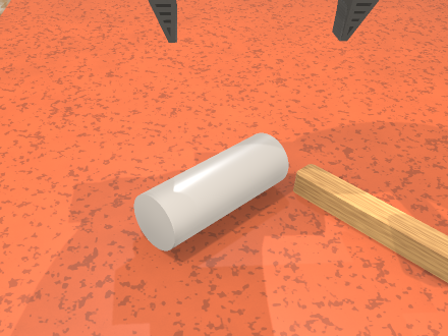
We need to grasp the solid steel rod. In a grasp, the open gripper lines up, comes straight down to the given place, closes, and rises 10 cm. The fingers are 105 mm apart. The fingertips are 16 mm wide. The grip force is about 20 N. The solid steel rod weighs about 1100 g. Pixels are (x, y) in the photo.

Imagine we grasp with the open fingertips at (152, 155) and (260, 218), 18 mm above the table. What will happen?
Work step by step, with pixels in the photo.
Way in: clear.
The fingers overlap it by 23 mm from their tips.
Width at the pads: 40 mm
Once gripped, the pads press on it head-on.
Weight: about 1100 g
Center of mass: (215, 187), 1 mm horizontally from the middle of where it's gripped
The pads can hold that.
Answer: It's held firmly, and lifts cleanly.
